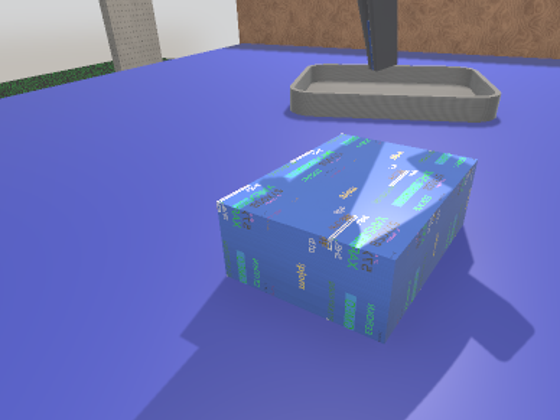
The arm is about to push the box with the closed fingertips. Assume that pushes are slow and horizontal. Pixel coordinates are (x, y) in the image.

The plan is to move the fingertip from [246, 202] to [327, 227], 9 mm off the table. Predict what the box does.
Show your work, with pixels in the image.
In the image, it goes mostly right.
The center of mass is at [358, 214]. Projected to the push's height, it's at [356, 237].
The push's line passes through the center of mass.
Pushing right, through the center of mass, slides it with almost no turn.
Answer: It slides along with almost no turn.
